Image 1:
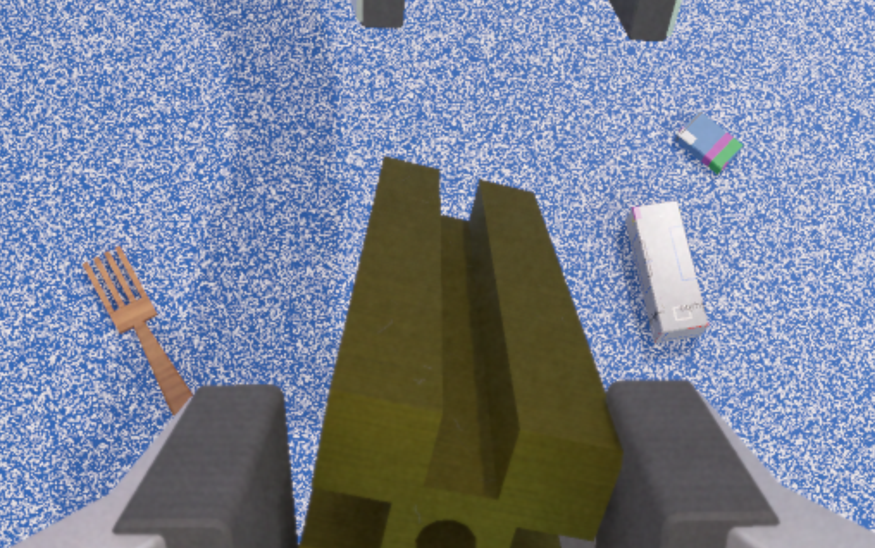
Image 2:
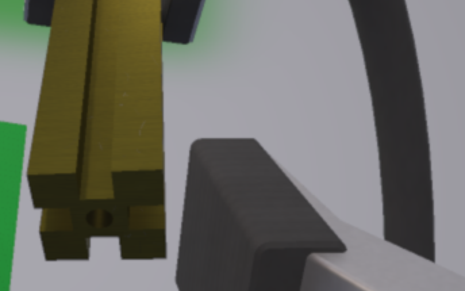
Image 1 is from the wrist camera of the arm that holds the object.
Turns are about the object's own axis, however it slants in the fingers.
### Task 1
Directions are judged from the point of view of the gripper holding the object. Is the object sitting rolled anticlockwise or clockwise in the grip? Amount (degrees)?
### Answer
clockwise, 14°
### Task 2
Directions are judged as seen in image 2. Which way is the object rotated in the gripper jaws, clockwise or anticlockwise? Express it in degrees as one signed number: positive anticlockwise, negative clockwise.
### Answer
14
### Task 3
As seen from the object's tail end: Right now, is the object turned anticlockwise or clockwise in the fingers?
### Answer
clockwise
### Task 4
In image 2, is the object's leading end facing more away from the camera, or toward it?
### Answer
toward
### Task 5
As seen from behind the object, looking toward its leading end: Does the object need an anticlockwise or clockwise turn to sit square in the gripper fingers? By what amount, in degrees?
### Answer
anticlockwise, 14°
